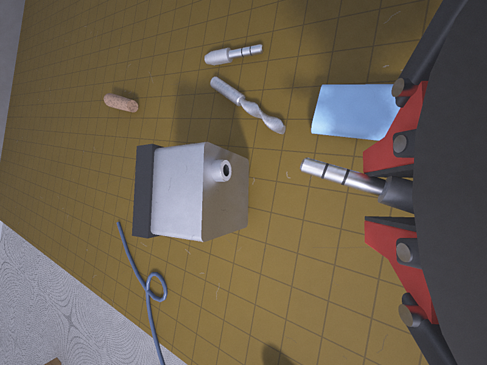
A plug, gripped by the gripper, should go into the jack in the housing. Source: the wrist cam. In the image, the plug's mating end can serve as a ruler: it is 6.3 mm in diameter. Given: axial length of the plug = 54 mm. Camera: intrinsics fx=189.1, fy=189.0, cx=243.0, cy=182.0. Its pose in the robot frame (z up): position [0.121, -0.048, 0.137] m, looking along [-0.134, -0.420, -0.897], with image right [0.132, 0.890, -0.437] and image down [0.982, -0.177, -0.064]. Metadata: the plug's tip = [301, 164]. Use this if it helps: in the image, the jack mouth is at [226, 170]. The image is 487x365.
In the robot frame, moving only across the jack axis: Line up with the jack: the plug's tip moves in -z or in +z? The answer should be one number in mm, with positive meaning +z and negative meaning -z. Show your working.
Move down in the image ≈ 1.2 mm, along [0.97, -0.16, -0.15]
Move away from the camera ≈ 6.1 mm, along [-0.15, 0.03, -0.99]
z: 1.2 × -0.15 + 6.1 × -0.99 = -6.2 mm
Answer: -6.2
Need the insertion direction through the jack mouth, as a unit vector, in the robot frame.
[-0.17, -0.99, 0.00]
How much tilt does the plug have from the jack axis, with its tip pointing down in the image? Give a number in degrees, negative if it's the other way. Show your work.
Tip at [301, 164]
30 mm back along its center line: [384, 188]
If it were straight, that would be at [390, 159]
The difference has a component of 29.2 px down in the image
At about 2.84 px/mm, that's 29.2 / 2.84 = 10.3 mm
Its back end leans asin(10.3 / 30) = 20° that way, so its tip points up in the image
Answer: -20
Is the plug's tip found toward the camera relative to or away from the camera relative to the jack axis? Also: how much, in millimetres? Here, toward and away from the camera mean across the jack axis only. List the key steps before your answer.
Tip at [301, 164], jack at [226, 170]
Gap along the axis ≈ 40.5 mm
Pushed straight in, it lands at [219, 168]
Its miss has a component of 6.2 px toward the camera
Scale that way ≈ 1.01 px/mm
Offset = 6.2 / 1.01 = 6.1 mm
Answer: Toward, 6.1 mm
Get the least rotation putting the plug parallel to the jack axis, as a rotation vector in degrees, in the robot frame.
[2, 0, 20]
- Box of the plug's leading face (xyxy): [299, 158, 303, 169]
